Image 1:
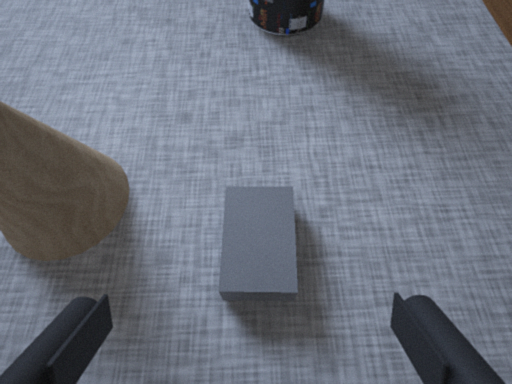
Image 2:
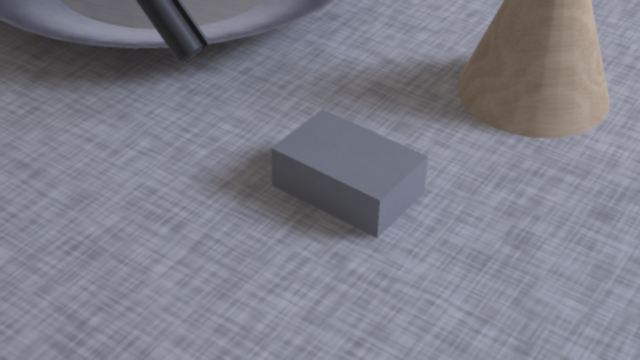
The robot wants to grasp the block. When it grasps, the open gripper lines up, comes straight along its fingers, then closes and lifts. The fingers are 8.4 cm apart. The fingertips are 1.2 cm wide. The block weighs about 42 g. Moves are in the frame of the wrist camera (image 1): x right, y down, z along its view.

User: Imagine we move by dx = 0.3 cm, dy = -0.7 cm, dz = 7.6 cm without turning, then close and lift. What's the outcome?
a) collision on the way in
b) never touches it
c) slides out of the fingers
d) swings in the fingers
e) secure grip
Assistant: e

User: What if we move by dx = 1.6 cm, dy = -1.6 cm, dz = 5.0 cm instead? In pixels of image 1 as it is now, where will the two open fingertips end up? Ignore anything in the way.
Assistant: [196, 234] and [380, 232]

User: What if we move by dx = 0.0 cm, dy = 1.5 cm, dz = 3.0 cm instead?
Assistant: [145, 319] and [359, 318]
